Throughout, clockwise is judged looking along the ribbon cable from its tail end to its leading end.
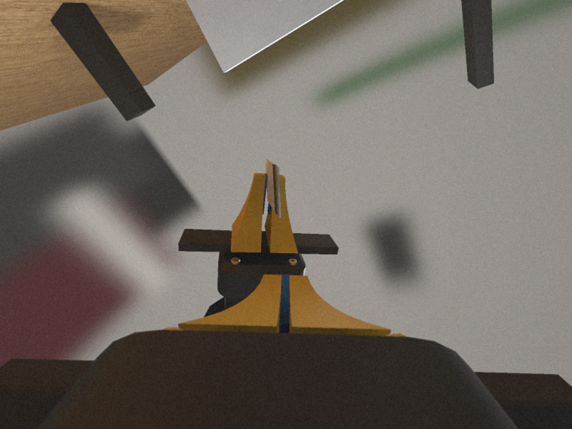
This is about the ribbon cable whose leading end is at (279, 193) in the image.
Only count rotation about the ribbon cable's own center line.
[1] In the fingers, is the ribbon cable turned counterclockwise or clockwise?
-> clockwise

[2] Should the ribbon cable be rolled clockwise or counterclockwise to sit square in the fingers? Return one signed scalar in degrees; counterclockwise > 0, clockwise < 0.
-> +9
